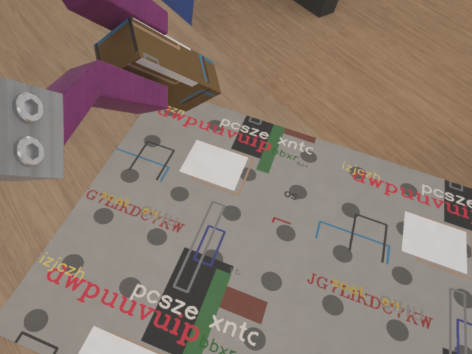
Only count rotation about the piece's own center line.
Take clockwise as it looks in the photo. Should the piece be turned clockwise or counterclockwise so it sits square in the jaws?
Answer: clockwise
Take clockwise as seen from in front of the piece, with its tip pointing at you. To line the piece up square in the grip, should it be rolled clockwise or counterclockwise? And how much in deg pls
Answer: counterclockwise, 16°
